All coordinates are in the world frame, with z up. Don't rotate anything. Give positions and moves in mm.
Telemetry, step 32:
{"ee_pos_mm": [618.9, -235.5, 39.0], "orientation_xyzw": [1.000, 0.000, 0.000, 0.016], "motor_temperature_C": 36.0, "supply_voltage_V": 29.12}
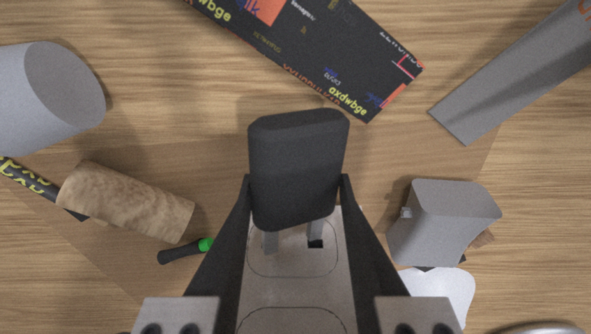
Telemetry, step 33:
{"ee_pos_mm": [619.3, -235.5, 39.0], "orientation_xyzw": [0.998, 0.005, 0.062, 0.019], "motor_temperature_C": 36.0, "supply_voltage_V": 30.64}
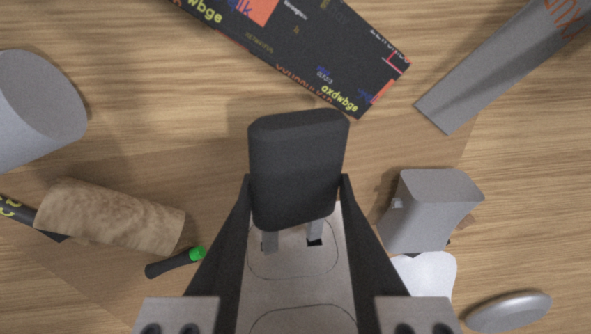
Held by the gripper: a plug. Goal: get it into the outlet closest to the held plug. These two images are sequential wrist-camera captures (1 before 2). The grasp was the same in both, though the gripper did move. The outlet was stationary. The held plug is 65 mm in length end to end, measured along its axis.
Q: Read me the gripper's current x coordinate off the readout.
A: 619.3 mm
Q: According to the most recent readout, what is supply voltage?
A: 30.64 V
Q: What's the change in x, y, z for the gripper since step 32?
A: [0.4, 0.0, 0.0]
